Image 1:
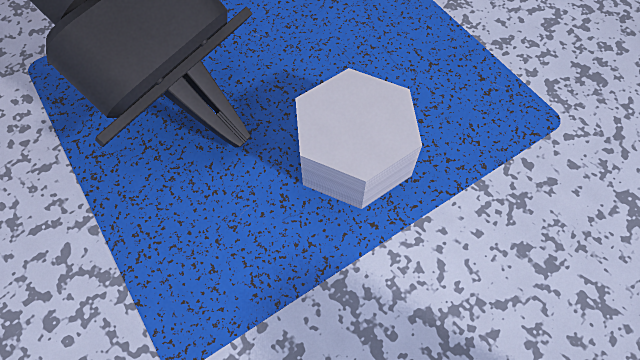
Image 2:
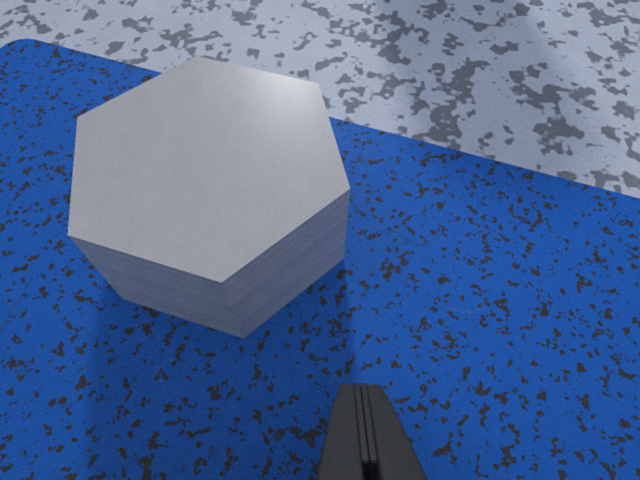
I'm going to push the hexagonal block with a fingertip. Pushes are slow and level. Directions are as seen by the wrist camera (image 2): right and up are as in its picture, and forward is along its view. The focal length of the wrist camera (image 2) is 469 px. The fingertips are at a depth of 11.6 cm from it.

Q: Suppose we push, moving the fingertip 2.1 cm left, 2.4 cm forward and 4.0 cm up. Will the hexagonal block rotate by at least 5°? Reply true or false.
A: true

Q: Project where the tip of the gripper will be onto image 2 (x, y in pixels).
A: (281, 236)

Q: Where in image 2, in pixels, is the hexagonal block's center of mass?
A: (219, 192)

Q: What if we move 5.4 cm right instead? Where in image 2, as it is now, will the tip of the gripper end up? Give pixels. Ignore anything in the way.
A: (577, 396)
